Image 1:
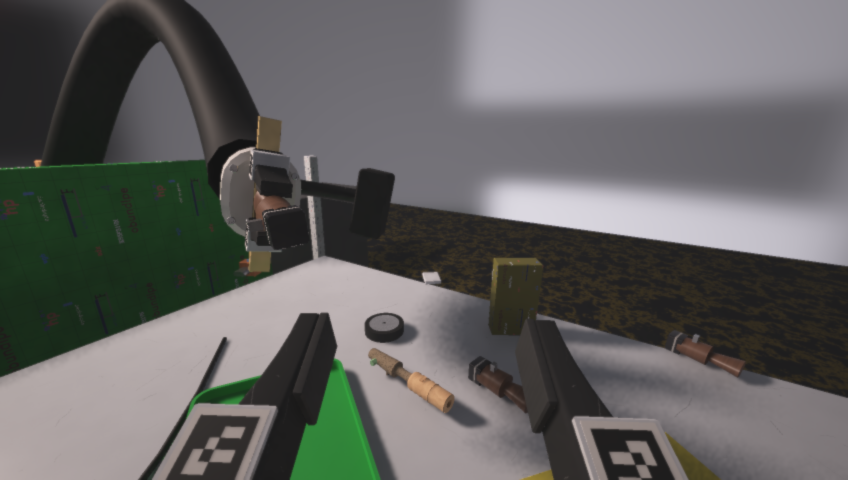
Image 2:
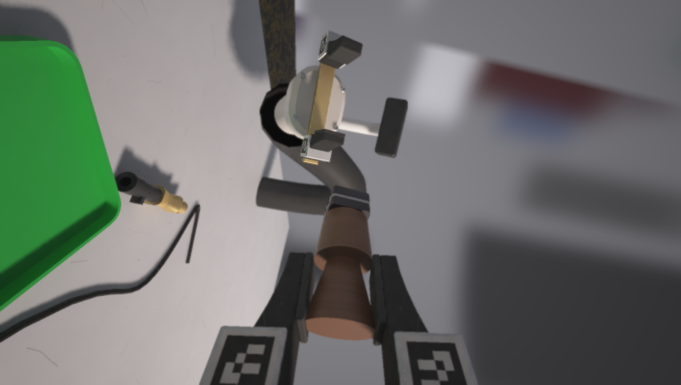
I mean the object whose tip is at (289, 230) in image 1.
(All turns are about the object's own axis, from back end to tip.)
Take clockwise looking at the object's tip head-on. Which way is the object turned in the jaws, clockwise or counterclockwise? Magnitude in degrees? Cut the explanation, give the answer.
15° counterclockwise

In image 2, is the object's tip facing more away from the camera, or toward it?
away

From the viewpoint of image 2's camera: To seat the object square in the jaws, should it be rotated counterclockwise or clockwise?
counterclockwise
